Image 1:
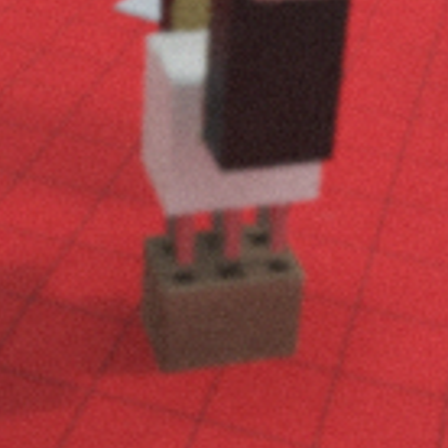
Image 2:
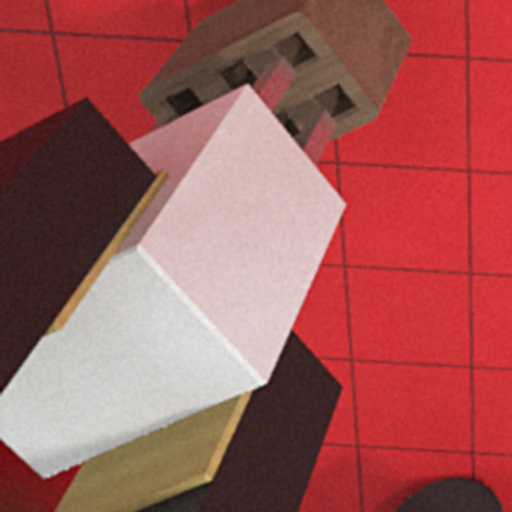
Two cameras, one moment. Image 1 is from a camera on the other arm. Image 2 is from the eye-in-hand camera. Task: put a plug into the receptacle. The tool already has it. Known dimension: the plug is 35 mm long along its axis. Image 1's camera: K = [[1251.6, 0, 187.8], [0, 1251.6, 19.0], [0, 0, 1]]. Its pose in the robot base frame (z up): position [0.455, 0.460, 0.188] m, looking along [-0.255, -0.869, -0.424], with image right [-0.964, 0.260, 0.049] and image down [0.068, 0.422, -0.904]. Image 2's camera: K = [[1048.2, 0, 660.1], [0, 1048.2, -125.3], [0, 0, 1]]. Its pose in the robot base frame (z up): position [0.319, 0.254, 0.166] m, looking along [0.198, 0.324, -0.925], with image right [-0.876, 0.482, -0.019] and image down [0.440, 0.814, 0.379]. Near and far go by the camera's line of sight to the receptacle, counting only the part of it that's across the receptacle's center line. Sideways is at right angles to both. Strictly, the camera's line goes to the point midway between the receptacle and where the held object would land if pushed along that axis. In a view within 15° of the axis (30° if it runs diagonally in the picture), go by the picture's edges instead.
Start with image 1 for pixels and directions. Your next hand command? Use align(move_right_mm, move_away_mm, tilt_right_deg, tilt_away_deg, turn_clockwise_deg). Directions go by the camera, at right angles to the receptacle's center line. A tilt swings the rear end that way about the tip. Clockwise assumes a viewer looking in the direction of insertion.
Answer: align(0.2, 0.1, 0, 0, 0)
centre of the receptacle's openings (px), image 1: (223, 255)
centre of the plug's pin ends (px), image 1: (223, 239)
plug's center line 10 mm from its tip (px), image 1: (226, 189)
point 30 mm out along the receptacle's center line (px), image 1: (234, 100)
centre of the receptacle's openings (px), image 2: (258, 105)
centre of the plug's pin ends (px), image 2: (246, 122)
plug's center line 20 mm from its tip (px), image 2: (169, 243)
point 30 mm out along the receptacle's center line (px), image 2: (138, 293)
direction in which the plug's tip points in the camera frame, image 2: [0.02, -0.38, 0.93]
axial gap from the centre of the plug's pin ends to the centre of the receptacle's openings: 3.3 mm
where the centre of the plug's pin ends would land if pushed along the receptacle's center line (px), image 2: (257, 106)
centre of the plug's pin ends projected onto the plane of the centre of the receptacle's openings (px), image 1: (222, 255)
